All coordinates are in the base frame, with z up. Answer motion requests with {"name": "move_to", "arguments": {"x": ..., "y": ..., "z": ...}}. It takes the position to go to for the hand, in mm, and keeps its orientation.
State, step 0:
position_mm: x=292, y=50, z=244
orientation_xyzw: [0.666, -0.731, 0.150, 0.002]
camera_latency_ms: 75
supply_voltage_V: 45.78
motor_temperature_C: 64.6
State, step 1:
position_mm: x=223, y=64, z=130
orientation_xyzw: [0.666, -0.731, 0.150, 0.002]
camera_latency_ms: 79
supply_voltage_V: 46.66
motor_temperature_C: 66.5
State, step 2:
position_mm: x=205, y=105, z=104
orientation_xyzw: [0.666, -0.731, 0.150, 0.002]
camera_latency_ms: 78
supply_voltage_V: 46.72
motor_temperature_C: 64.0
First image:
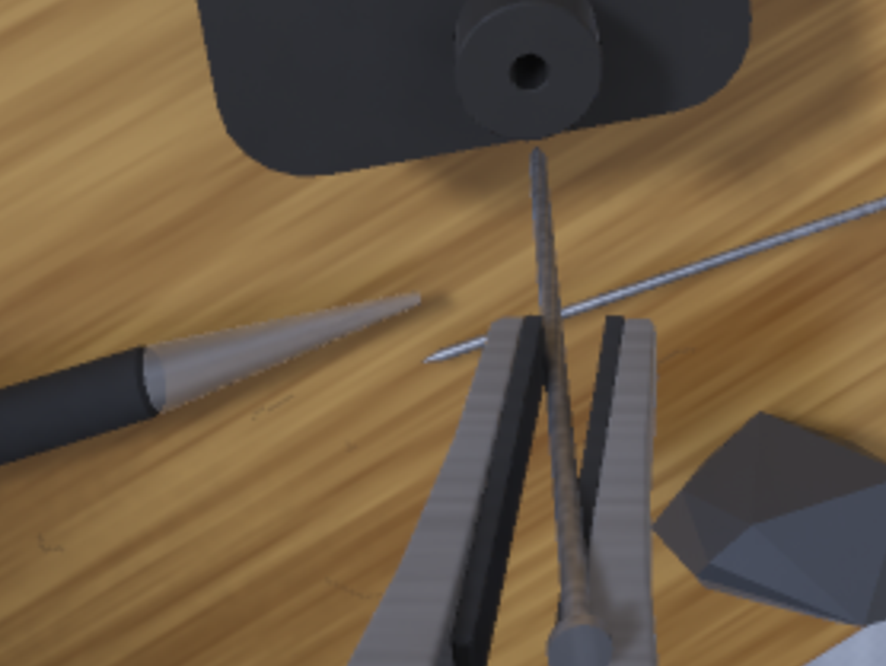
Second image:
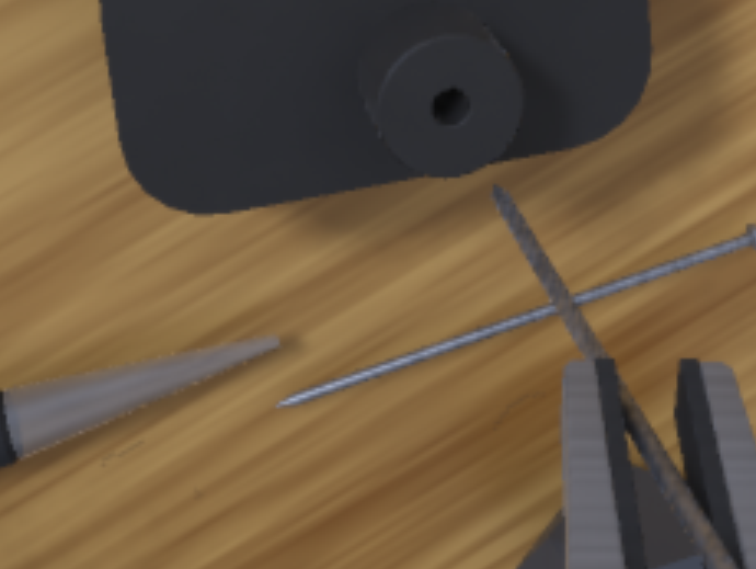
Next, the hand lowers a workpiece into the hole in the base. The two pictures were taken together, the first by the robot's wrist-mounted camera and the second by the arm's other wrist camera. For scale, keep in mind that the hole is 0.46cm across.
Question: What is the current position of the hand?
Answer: x=205, y=105, z=104
